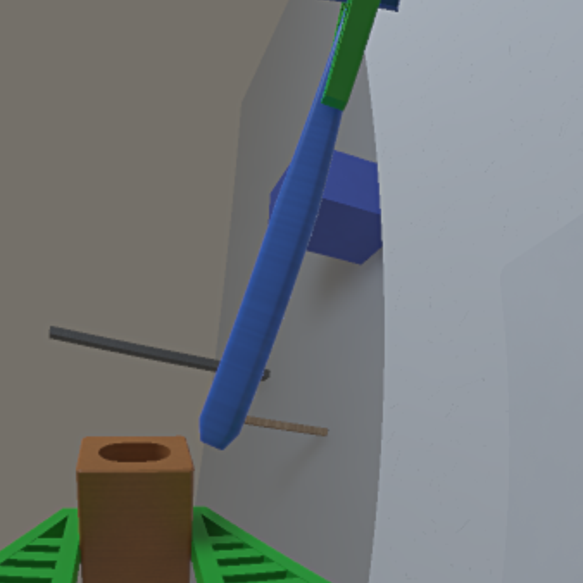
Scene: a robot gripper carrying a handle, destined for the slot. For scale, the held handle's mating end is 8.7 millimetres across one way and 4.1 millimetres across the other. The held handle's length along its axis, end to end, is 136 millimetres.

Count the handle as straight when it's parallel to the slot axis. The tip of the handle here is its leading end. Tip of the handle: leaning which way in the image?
Left
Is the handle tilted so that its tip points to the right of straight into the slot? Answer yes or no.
no
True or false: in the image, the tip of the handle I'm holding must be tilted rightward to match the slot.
True
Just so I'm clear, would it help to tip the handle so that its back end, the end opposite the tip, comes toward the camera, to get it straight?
Yes
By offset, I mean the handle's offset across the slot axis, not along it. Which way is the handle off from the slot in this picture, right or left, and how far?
Right, 15.1 mm
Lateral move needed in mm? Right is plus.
-15.1 mm
